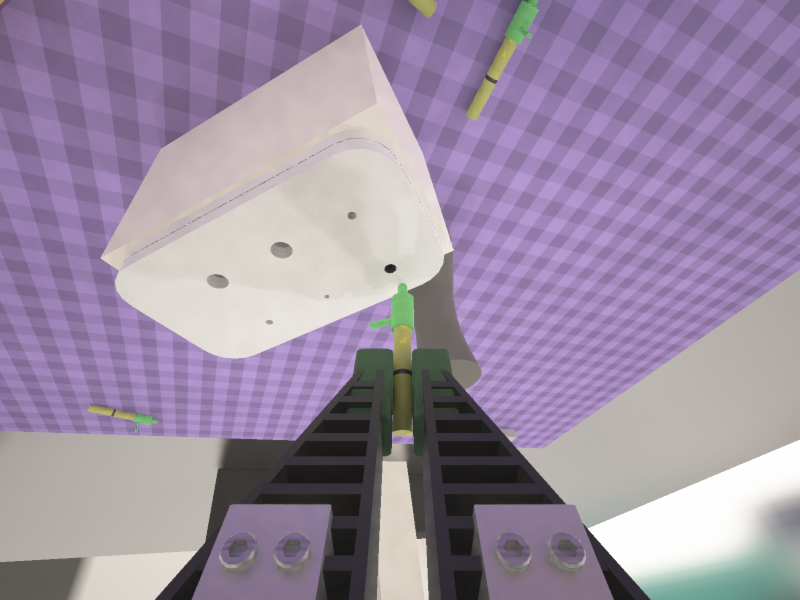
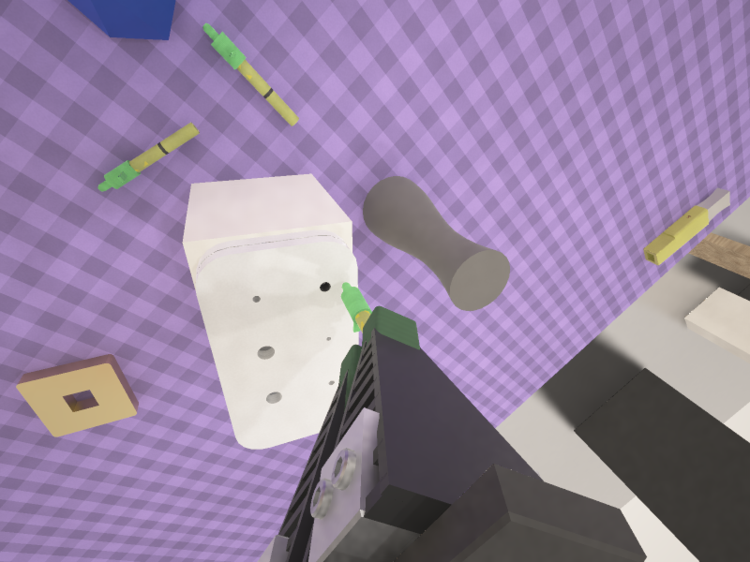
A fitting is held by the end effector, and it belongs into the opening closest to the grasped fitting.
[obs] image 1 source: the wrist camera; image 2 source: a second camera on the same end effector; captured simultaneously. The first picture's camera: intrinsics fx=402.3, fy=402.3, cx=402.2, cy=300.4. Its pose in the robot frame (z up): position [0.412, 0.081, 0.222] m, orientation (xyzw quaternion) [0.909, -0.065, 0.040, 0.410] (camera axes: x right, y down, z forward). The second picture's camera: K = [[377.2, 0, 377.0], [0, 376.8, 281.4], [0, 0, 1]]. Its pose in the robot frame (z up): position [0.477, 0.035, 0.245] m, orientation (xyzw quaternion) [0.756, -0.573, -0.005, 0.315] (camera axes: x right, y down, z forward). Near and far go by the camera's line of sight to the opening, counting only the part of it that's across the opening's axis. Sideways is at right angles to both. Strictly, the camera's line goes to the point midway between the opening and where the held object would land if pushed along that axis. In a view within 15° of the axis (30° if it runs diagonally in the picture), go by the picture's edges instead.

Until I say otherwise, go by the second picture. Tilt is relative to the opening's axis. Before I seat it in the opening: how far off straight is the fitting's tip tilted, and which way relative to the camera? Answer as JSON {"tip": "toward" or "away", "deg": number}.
{"tip": "toward", "deg": 10}
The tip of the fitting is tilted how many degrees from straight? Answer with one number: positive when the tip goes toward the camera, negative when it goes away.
+10°
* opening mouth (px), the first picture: [390, 268]
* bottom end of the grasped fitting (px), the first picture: [402, 284]
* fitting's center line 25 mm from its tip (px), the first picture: [402, 344]
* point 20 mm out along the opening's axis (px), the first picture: [397, 311]
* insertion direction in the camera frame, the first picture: [-0.13, -0.74, 0.66]
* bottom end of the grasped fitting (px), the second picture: [345, 284]
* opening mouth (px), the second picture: [325, 286]
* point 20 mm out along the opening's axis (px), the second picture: [338, 314]
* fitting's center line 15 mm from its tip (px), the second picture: [358, 309]
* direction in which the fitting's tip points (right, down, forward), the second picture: [-0.39, -0.61, 0.69]
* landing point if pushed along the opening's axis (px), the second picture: [343, 281]
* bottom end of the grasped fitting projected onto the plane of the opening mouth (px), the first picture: [401, 280]
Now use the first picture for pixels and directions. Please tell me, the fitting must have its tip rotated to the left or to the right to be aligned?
To the left.
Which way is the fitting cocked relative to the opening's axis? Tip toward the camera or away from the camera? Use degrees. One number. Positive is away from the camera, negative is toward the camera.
-6
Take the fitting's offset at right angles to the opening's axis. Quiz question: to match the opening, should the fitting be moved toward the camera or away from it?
Toward it
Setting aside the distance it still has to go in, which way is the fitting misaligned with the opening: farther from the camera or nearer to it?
Farther
